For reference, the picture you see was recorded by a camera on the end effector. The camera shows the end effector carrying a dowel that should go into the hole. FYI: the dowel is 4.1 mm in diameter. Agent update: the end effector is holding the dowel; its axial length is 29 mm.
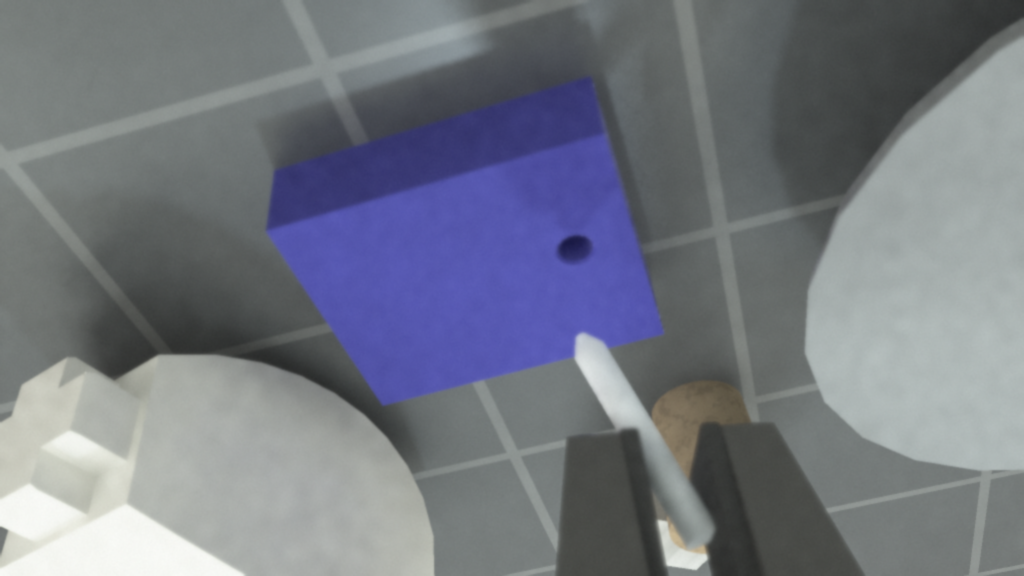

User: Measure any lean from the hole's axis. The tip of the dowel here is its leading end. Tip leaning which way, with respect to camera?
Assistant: Toward the camera.
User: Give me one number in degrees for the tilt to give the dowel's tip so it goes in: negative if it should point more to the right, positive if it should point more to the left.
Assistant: -19°
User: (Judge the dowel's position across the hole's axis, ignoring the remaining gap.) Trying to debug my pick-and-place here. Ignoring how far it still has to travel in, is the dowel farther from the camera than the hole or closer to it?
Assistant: Farther
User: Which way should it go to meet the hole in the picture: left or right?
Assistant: Right
